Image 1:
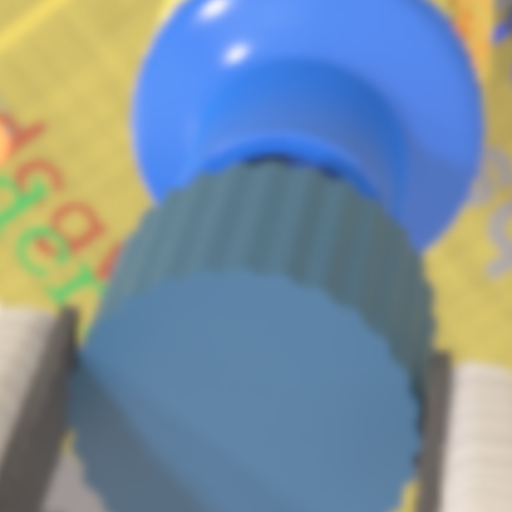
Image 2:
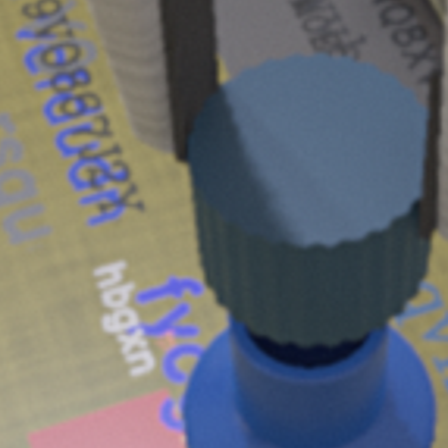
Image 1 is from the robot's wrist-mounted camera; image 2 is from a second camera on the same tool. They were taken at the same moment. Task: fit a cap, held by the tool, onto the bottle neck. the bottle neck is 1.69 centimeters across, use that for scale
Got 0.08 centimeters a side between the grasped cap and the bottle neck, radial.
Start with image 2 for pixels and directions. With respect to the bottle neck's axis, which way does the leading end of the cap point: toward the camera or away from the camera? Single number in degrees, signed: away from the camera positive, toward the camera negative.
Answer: 0
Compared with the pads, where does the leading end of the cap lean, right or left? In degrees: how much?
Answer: Right, 1°
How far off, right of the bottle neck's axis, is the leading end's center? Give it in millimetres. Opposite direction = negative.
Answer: 0.6
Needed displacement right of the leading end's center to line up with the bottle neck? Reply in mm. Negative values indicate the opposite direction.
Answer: -0.6
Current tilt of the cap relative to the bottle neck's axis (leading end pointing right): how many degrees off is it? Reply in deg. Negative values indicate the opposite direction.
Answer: 1
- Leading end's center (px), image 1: [272, 312]
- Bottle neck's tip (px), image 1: [281, 239]
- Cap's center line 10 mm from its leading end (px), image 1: [253, 384]
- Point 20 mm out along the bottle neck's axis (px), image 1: [250, 374]
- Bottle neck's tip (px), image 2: [309, 311]
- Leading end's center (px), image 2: [314, 248]
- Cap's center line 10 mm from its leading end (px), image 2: [313, 184]
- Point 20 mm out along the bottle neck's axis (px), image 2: [309, 193]
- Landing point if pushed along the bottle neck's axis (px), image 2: [314, 312]
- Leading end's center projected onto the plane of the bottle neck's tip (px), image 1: [289, 239]
